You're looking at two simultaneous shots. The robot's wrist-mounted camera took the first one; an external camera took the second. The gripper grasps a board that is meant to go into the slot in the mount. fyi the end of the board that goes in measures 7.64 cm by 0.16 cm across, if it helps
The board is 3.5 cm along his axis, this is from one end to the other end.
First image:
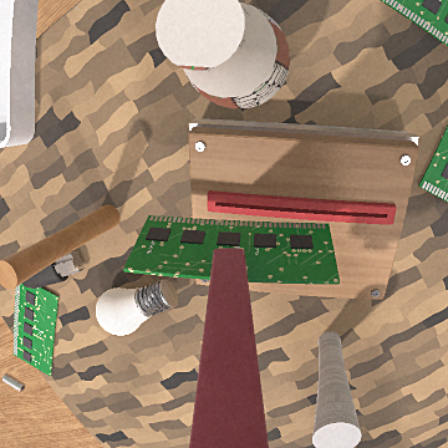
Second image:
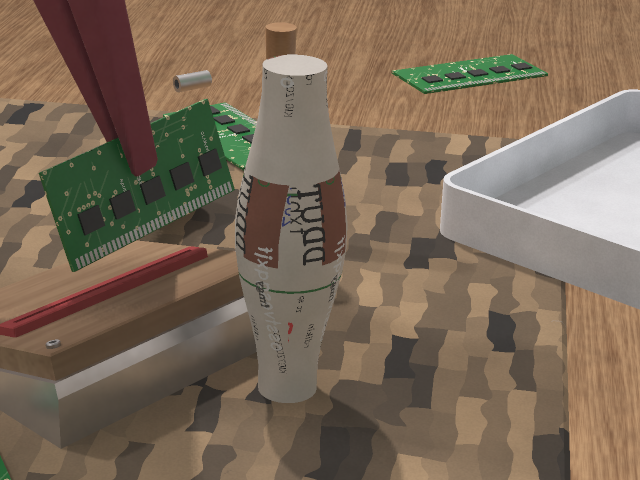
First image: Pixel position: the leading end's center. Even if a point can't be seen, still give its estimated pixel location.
[237, 221]
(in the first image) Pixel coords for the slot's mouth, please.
[301, 210]
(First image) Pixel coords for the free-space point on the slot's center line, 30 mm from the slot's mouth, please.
[299, 250]
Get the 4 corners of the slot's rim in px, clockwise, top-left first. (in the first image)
[217, 202], [384, 214], [384, 217], [217, 205]
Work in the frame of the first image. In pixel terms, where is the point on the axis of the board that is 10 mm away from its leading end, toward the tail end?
[235, 236]
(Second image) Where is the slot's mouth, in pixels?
[107, 284]
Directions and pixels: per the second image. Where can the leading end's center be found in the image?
[157, 229]
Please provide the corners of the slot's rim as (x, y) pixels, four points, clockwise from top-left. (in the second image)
[15, 320], [186, 250], [190, 251], [19, 321]
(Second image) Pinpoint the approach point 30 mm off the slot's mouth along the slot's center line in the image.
[89, 199]
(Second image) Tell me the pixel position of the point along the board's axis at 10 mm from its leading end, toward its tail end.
[148, 202]
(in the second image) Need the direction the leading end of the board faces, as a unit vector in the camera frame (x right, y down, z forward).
[0.26, 0.93, 0.27]
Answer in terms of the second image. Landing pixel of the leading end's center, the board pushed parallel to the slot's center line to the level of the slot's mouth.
[163, 259]
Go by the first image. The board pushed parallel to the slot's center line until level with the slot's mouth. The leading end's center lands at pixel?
[241, 208]
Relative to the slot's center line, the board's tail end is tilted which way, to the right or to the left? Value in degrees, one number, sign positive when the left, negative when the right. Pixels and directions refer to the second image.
6
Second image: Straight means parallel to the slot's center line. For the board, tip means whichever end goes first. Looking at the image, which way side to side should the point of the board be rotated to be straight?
Left
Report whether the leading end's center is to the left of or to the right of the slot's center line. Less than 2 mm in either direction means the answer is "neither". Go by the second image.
right
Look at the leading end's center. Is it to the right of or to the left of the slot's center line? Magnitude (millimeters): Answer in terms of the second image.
20.5 mm right
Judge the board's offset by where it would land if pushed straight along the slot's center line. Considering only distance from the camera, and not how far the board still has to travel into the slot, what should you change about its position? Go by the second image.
Move it closer to the camera
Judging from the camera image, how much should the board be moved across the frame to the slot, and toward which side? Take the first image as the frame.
26.2 mm toward the right
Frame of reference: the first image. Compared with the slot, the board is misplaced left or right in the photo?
Left
